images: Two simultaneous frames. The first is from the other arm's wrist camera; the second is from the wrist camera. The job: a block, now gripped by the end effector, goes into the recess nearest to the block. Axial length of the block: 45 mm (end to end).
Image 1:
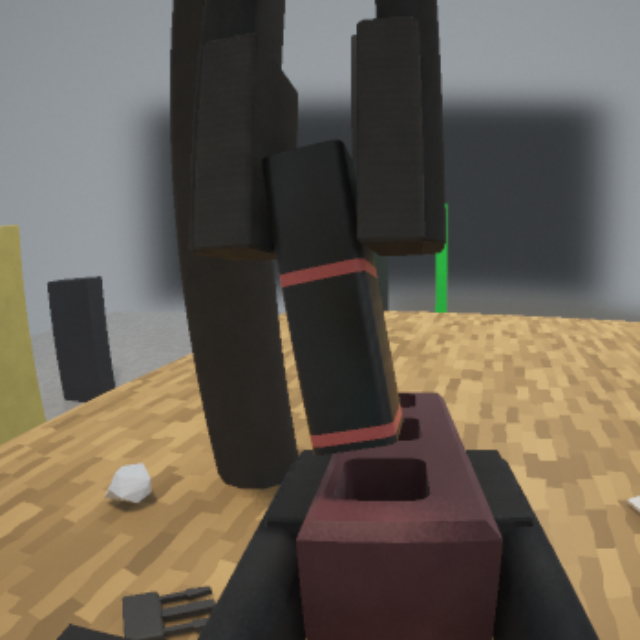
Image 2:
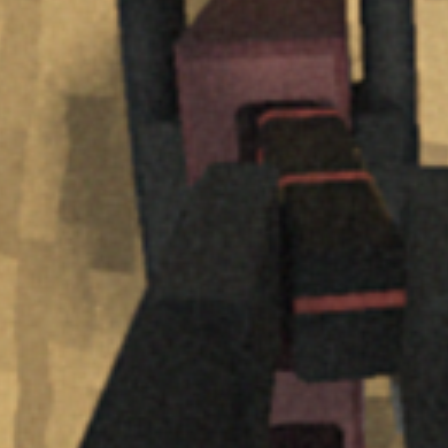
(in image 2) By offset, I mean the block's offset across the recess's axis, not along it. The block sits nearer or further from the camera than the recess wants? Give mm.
Nearer, 3 mm.

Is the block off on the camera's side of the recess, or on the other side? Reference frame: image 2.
the camera's side

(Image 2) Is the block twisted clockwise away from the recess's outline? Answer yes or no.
Yes

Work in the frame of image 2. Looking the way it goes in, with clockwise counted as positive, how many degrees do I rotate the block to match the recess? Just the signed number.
-3

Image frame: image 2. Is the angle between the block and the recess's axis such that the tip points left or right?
left

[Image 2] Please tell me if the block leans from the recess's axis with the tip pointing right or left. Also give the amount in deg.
left, 10°
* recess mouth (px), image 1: (383, 477)
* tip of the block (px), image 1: (361, 435)
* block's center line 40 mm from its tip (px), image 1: (317, 194)
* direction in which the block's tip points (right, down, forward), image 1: [0.18, 0.98, 0.08]
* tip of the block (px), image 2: (300, 162)
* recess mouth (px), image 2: (283, 158)
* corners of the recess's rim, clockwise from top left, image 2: (233, 101), (325, 98), (332, 212), (243, 215)
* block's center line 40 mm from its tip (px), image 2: (343, 294)
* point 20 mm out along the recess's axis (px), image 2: (274, 207)
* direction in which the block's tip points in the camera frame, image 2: [-0.14, -0.23, 0.96]
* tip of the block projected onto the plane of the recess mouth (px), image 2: (302, 144)
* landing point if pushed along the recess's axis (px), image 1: (362, 481)
